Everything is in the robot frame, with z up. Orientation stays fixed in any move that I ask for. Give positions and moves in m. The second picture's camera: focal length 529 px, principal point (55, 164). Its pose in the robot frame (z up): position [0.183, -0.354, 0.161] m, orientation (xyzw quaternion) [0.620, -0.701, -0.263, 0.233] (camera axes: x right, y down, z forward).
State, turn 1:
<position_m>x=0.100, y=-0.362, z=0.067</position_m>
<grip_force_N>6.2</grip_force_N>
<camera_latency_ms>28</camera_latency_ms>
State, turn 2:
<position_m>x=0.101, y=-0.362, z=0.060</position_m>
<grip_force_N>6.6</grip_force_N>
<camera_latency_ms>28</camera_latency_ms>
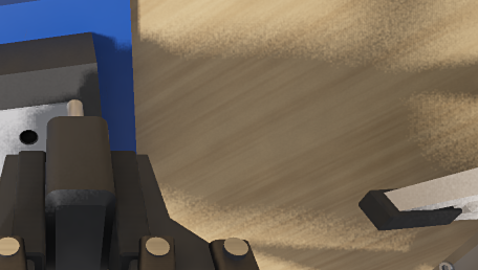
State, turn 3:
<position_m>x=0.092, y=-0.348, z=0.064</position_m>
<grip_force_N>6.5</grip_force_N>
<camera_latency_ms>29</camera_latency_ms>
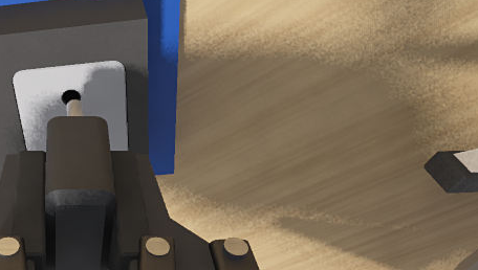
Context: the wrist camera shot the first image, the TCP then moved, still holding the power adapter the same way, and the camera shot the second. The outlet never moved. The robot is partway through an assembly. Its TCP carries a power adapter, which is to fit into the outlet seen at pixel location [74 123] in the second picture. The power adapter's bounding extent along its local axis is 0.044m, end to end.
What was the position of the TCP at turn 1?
x=0.100, y=-0.362, z=0.067
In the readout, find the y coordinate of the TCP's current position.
-0.348
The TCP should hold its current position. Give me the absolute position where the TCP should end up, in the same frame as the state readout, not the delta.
x=0.092, y=-0.348, z=0.064
